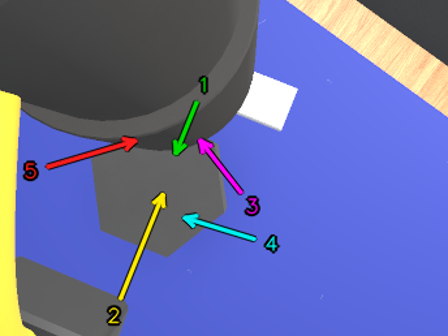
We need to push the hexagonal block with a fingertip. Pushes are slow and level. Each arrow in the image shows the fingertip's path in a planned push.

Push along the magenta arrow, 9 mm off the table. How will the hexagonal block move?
It slides, and turns counterclockwise by about 25° (seen from above).
